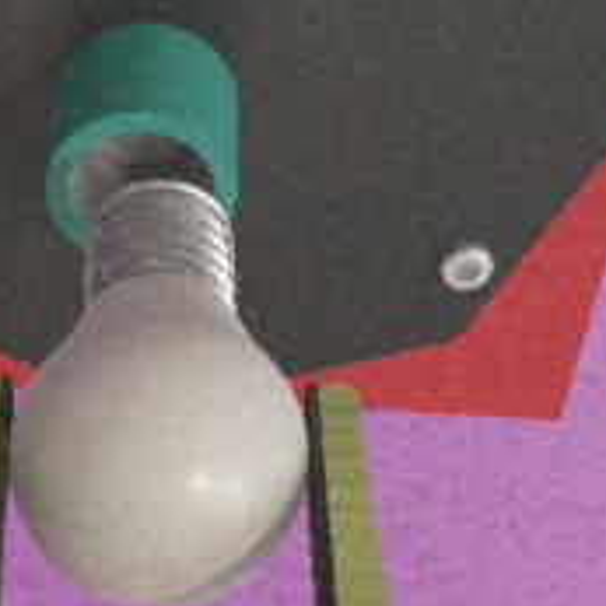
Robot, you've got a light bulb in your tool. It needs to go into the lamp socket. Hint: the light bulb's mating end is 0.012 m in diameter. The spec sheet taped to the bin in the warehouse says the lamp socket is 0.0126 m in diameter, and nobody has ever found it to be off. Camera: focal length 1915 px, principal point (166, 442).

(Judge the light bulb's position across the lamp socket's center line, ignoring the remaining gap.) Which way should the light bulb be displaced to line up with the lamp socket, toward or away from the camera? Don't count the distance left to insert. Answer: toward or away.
away
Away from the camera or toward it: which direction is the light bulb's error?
Toward the camera.
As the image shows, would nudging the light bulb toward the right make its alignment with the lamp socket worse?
Yes
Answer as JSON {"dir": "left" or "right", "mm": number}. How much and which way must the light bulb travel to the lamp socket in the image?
{"dir": "left", "mm": 1.7}
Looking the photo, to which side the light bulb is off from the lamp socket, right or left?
Right
